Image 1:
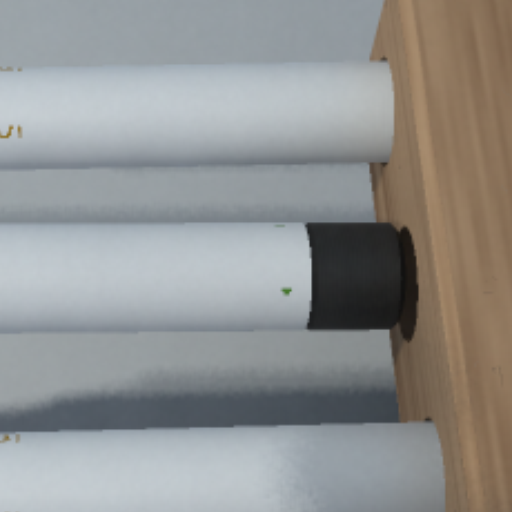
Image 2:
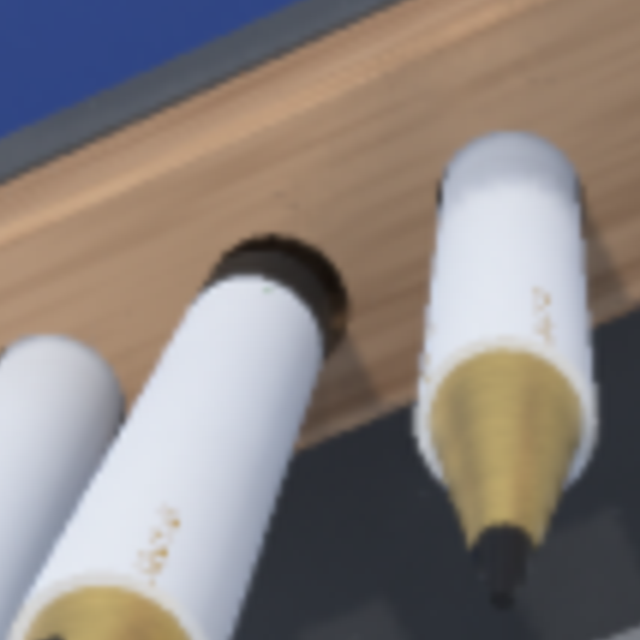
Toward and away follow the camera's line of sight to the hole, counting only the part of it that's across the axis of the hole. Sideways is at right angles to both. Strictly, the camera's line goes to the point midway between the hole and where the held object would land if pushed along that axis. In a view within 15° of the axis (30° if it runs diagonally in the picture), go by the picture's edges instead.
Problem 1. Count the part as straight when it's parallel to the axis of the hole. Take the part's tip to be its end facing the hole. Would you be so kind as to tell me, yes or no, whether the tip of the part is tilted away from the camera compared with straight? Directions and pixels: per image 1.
Yes

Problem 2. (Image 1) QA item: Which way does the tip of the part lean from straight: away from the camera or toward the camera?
The tip leans 3° away from the camera.

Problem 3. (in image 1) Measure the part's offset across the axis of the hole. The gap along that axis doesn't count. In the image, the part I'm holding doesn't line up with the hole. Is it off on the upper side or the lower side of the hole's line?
upper

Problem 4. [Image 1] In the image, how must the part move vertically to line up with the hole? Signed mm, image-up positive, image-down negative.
-1.3 mm

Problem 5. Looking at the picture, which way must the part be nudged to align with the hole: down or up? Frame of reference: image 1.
Down
